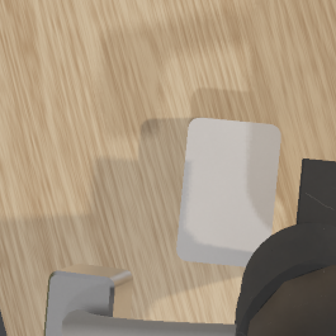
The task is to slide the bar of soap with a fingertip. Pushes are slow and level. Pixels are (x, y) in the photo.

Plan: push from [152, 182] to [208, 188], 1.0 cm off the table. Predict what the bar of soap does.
It slides along with almost no turn.
